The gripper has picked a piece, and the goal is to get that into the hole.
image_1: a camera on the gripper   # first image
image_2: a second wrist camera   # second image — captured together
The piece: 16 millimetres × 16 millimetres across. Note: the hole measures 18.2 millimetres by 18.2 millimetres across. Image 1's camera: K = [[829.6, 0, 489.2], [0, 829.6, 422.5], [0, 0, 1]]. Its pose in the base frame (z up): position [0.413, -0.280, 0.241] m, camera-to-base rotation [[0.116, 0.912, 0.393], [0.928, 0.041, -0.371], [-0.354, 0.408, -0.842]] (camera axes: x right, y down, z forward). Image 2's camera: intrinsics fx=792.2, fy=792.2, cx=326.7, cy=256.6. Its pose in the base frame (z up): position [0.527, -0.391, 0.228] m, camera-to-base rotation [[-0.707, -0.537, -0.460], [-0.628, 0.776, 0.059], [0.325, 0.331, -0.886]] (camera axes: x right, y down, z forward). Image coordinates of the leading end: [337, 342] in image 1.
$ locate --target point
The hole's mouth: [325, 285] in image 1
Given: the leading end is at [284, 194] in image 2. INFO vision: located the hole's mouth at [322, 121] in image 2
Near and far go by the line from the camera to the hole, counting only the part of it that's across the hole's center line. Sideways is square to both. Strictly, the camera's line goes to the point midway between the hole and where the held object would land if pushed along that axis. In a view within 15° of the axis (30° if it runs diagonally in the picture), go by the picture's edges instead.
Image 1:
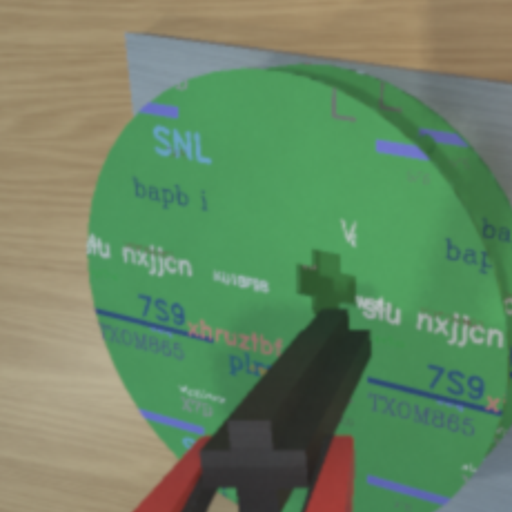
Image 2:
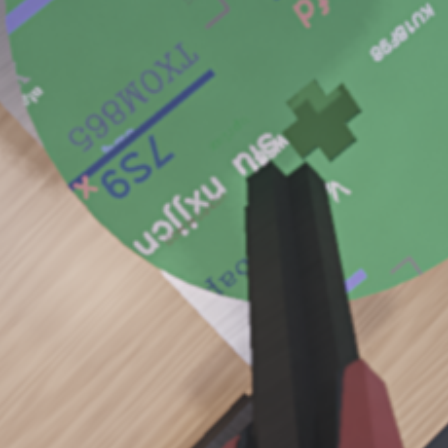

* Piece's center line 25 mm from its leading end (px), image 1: [316, 374]
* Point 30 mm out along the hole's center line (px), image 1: [259, 319]
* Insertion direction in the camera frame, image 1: [0.35, -0.41, 0.84]
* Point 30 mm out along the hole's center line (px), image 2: [371, 149]
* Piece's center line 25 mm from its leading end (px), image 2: [294, 273]
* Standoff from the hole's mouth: 26.3 mm
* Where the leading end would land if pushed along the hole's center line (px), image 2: [252, 164]
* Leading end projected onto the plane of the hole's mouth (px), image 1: [388, 309]

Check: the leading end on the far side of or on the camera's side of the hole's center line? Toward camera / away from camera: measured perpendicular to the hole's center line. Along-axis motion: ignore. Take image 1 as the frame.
Camera's side

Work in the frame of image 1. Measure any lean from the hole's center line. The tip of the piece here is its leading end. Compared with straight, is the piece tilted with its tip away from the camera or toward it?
It's tilted with its tip away from the camera.

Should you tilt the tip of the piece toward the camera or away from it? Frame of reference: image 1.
toward

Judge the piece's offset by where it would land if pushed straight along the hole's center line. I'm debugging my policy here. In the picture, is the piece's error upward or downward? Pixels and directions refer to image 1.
Downward

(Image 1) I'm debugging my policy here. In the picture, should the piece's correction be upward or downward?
Upward

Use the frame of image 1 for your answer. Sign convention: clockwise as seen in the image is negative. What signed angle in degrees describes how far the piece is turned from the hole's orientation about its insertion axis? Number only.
6.4

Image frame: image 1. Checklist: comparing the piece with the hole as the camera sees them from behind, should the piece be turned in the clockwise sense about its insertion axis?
Yes
